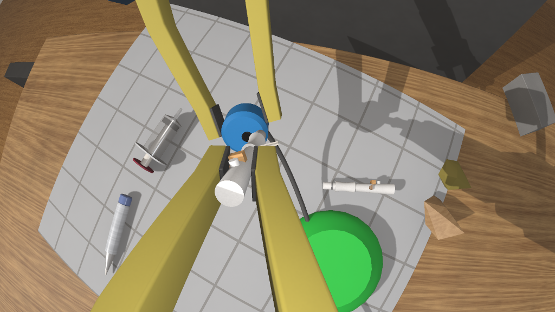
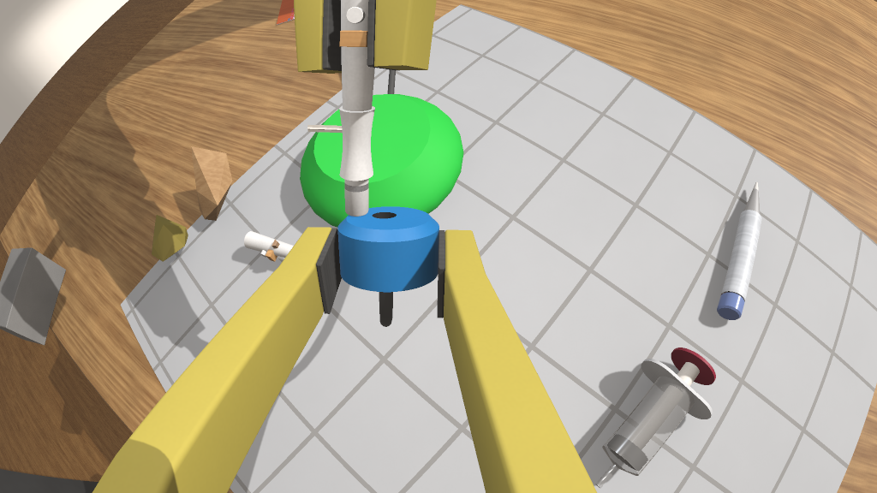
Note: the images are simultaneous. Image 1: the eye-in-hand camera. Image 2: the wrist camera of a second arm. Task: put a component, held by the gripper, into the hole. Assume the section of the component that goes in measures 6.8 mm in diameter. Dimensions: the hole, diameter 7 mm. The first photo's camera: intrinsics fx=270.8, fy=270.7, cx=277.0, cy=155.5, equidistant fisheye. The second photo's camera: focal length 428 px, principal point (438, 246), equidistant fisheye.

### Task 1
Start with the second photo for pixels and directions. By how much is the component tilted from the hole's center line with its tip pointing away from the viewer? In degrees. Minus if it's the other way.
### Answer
11

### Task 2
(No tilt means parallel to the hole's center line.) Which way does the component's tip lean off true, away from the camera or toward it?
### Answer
Away

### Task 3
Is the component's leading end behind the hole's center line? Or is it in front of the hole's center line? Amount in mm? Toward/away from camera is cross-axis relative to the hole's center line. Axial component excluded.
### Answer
Behind, 2 mm

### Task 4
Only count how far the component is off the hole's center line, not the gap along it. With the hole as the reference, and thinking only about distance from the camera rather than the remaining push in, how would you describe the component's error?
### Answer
Further from the camera than the target

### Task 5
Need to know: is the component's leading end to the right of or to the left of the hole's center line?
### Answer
Left

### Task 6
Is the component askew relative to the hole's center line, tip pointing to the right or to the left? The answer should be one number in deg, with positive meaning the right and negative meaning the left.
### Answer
-1

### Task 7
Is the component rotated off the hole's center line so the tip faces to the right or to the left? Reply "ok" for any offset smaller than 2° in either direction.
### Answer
ok
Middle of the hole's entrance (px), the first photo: (247, 136)
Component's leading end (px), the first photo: (260, 135)
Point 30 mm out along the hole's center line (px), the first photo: (241, 164)
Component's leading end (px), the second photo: (356, 211)
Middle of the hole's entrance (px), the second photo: (384, 215)
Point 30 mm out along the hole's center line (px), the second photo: (383, 108)
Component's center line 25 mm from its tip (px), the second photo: (356, 127)
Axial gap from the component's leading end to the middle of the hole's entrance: 1 mm
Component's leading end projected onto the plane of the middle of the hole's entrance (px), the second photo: (356, 214)
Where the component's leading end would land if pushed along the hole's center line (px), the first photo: (260, 134)

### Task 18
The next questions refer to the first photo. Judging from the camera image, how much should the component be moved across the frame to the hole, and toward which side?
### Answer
8 mm toward the left

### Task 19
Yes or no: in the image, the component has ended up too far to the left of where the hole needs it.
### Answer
No

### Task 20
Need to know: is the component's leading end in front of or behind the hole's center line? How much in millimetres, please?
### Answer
In front, 3 mm

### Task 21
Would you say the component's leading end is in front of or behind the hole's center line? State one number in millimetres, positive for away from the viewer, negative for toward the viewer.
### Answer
-3
